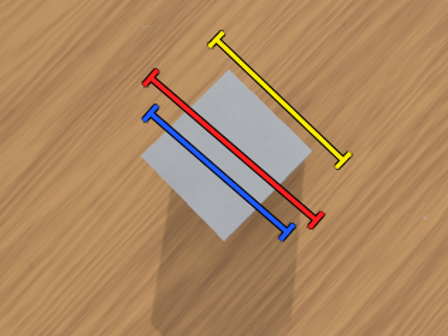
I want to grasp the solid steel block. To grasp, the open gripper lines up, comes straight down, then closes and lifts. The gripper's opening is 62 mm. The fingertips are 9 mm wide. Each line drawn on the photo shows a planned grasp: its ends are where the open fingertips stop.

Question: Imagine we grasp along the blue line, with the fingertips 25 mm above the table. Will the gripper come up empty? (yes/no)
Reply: no
